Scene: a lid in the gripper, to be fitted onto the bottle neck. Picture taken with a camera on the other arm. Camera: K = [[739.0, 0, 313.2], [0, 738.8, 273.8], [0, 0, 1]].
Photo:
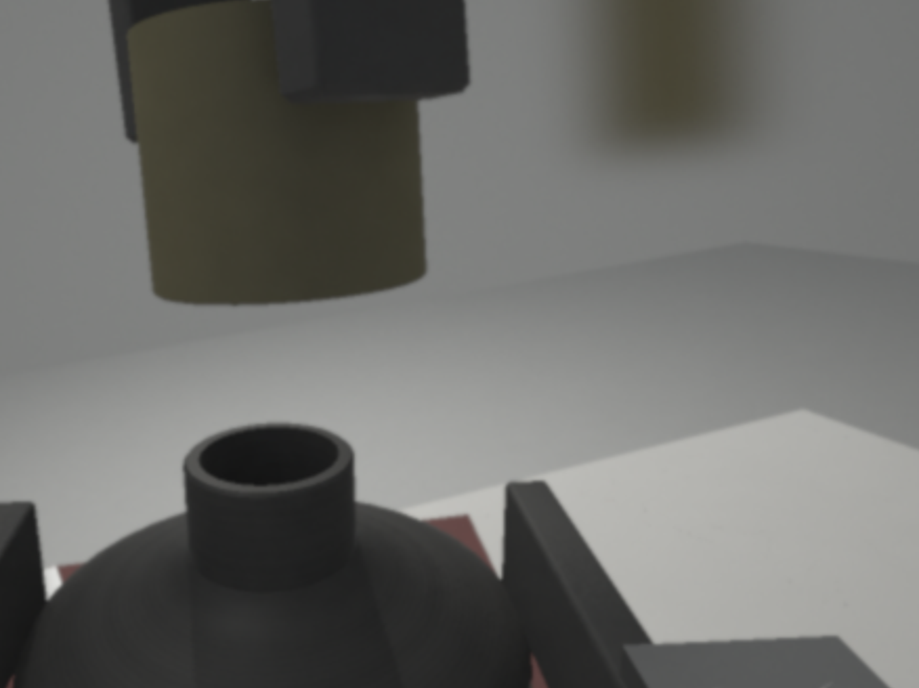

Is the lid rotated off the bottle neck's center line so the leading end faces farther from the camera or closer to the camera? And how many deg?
closer, 3 deg

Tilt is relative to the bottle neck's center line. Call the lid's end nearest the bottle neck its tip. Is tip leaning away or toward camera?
toward

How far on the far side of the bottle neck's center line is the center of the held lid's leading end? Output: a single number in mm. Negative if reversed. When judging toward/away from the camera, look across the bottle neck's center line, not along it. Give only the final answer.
-11.3

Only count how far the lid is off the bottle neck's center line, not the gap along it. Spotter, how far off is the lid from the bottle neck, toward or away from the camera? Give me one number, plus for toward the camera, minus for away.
+11.3 mm

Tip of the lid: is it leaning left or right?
Right.

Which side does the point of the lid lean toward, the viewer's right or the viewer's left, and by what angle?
The viewer's right, 2°

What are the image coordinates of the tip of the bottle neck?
(269, 453)

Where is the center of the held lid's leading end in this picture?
(290, 281)

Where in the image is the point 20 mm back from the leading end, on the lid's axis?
(273, 56)

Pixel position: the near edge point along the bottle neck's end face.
(269, 493)

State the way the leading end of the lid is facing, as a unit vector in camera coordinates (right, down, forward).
[0.07, 0.99, 0.13]

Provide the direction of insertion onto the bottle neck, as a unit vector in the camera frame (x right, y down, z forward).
[0.03, 0.98, 0.18]

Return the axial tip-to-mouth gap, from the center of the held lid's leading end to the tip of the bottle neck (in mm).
21.7 mm

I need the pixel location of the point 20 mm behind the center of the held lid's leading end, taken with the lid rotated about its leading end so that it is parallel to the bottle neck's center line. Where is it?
(282, 54)

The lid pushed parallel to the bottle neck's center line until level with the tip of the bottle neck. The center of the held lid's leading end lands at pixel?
(298, 501)
